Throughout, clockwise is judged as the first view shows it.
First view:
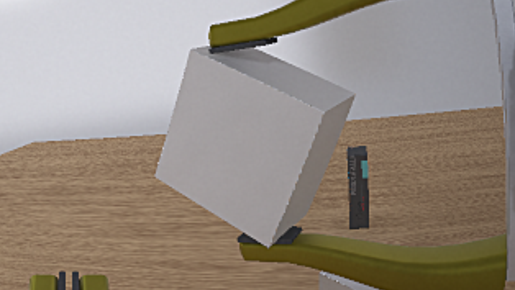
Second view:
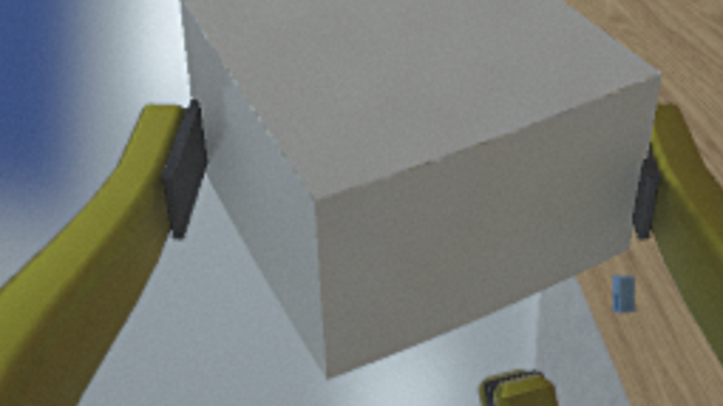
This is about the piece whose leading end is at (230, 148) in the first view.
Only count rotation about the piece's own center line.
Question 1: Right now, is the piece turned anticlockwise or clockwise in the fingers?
Clockwise
